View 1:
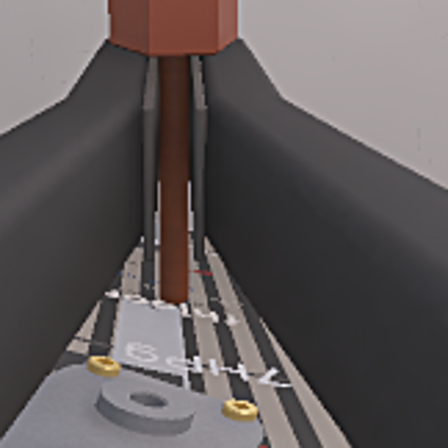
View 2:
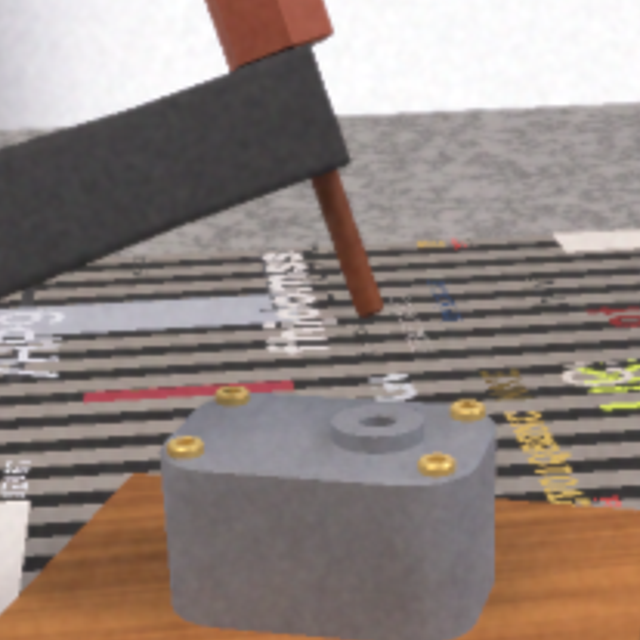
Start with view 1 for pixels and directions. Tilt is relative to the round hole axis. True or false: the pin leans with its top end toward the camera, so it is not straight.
True

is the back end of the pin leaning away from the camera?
no

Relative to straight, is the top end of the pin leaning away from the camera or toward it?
It leans 18 degrees toward the camera.

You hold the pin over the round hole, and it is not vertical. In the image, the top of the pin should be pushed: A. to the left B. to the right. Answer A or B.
B

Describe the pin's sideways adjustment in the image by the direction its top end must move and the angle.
Right, 12°

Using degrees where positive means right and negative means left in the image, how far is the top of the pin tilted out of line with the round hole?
-12°
